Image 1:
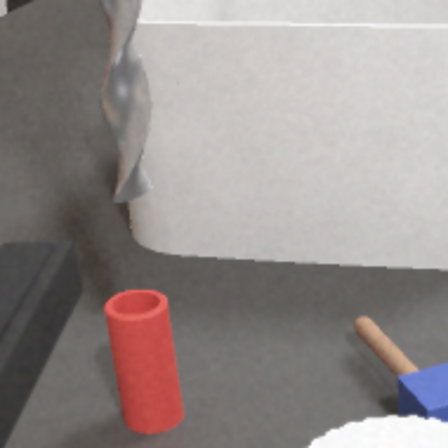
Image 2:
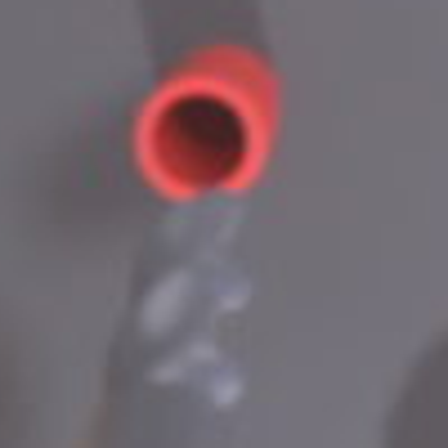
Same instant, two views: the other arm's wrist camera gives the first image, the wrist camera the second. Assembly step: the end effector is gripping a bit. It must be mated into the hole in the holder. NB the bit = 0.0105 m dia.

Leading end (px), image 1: (132, 193)
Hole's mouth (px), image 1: (135, 303)
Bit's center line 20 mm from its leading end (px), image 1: (125, 102)
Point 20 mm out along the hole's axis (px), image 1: (124, 219)
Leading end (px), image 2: (202, 229)
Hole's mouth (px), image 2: (199, 141)
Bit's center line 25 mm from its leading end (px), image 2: (188, 302)
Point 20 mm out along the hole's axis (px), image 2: (181, 173)
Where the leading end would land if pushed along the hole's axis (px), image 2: (224, 178)
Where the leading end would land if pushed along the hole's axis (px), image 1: (147, 310)
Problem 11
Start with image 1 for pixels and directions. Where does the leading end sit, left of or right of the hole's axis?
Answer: Right
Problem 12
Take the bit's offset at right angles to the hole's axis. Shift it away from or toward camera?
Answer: Away
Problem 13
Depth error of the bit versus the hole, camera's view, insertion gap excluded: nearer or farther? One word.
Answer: nearer
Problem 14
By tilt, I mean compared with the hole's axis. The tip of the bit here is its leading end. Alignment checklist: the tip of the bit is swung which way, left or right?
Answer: left
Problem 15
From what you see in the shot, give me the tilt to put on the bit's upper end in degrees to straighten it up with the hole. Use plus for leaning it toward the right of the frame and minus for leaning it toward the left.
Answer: -2°
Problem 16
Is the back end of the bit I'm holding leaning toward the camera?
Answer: Yes.
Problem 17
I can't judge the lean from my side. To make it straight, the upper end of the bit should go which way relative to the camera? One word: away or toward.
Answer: away
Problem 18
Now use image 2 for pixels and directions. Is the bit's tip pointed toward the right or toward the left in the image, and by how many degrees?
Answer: Toward the left, 2°
